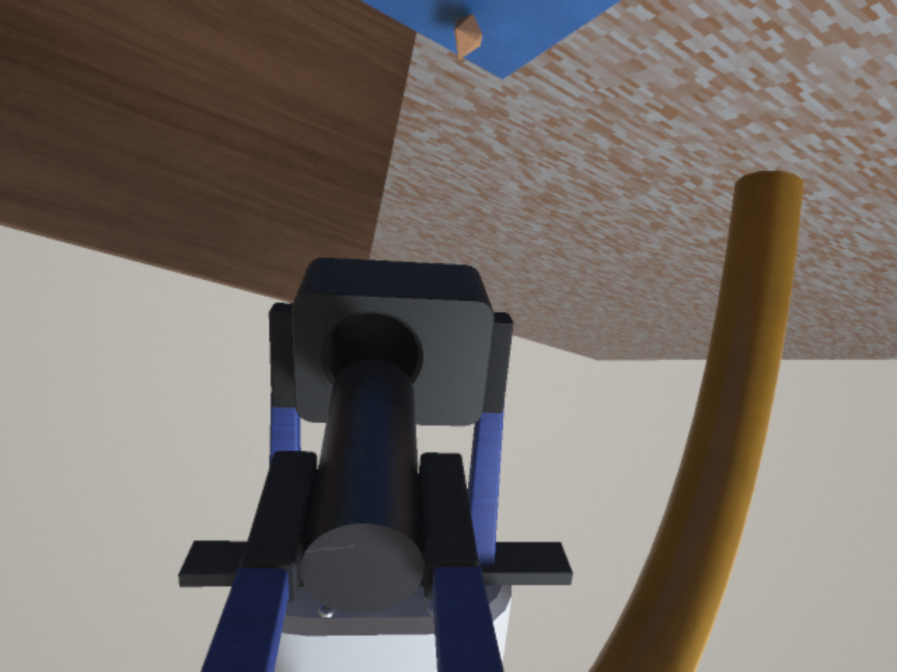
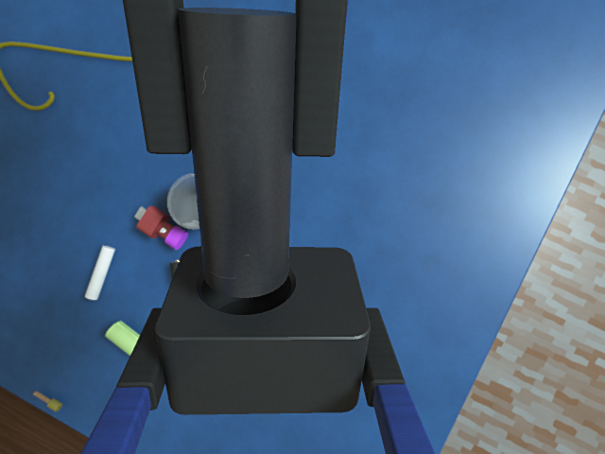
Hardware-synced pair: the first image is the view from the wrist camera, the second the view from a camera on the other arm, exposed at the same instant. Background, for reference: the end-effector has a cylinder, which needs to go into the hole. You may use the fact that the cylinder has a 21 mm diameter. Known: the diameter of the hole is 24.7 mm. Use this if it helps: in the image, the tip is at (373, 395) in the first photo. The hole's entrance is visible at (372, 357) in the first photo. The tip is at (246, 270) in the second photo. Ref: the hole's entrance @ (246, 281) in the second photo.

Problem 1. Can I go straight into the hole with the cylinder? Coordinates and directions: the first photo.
No. Move the cylinder 6.5 mm closer to the camera. Then guide it straight in.
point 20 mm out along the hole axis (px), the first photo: (369, 397)
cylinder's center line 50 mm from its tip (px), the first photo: (364, 537)
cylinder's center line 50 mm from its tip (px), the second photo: (239, 57)
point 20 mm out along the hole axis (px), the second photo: (244, 217)
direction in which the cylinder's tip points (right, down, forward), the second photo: [-0.04, 0.86, 0.50]
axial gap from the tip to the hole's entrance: 8.4 mm
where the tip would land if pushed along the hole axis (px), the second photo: (247, 296)
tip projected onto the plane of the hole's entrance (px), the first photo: (374, 378)
